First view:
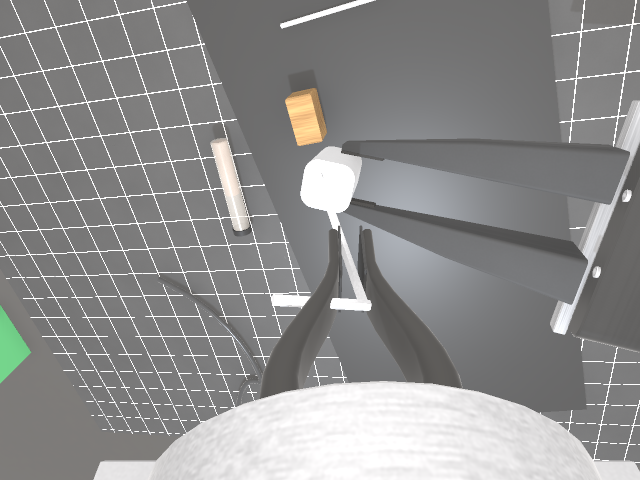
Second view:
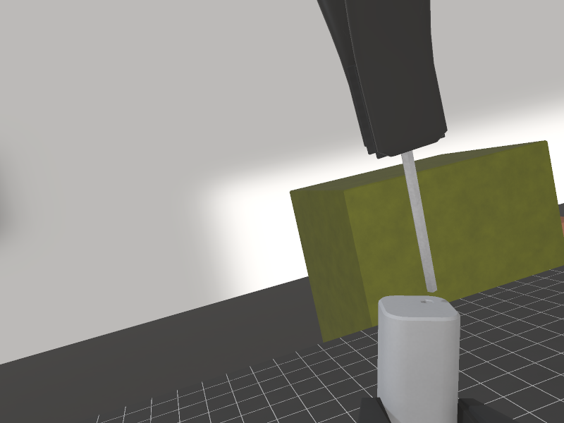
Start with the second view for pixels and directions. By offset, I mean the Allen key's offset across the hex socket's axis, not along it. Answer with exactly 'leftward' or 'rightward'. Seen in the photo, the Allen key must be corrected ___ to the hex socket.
leftward
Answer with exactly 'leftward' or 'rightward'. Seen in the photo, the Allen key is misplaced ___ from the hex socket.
rightward
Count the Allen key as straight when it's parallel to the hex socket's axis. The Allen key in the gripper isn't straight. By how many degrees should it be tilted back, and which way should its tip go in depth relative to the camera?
25°, tip toward the camera
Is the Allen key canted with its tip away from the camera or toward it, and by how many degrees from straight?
Tip away from the camera, 25°
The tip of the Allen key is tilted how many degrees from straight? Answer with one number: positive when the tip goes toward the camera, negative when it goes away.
-25°
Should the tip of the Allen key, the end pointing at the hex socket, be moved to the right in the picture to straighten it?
No
